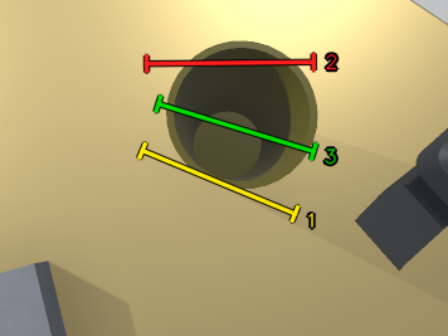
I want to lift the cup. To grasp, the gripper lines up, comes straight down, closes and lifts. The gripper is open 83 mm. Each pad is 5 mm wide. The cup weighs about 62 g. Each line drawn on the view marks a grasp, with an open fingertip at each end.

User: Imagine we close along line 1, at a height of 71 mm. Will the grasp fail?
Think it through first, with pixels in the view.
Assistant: Open fingertips: (142, 150) and (294, 213)
Way in: clear.
The fingers overlap it by 29 mm from their tips.
They meet a corner or a slope.
That's too steep for friction to hold.
Answer: Yes
